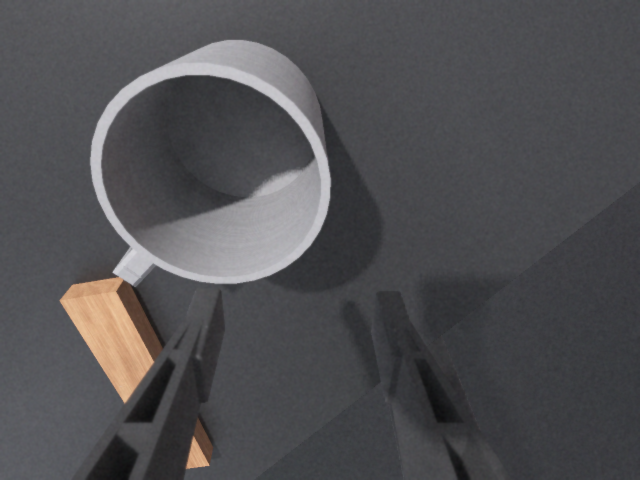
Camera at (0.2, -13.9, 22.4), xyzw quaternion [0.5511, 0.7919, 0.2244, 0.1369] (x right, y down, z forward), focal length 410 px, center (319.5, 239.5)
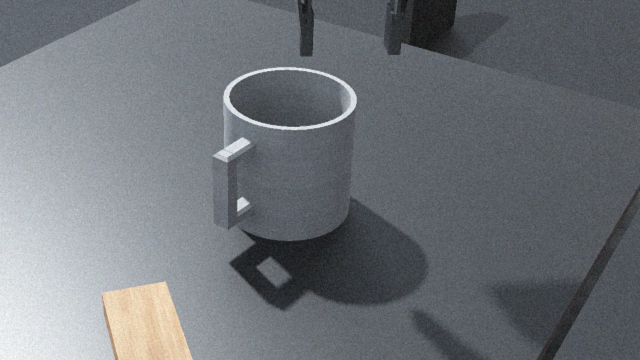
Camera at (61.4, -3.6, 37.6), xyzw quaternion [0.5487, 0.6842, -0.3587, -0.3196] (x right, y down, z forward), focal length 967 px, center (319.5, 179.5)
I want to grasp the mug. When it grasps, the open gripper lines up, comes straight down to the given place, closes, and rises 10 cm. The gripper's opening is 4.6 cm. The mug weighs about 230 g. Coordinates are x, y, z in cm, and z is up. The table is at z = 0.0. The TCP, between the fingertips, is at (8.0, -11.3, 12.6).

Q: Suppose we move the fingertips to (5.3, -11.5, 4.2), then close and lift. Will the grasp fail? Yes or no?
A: No

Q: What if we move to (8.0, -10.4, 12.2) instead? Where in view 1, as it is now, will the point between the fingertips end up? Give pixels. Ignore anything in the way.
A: (325, 310)

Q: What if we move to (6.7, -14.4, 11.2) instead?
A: (217, 222)

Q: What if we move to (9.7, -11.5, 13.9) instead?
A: (271, 378)

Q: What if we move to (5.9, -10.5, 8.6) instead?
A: (339, 203)
